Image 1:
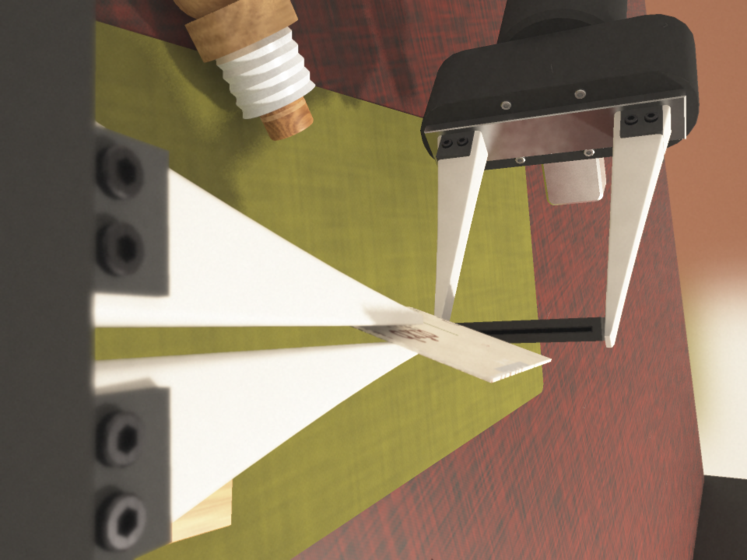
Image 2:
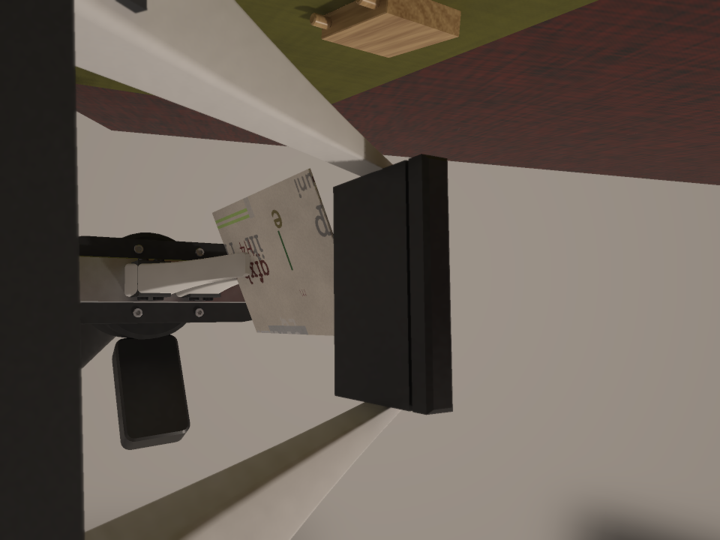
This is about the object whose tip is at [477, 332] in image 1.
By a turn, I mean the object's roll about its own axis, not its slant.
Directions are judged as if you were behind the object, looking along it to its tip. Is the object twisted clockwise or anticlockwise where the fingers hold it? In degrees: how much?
clockwise, 21.9°
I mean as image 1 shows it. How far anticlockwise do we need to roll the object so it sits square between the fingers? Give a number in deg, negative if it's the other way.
+21.9
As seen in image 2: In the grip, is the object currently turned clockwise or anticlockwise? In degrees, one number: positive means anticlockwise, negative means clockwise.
+21.9
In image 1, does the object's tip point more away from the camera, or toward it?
away
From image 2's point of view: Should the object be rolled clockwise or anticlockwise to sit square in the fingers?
clockwise
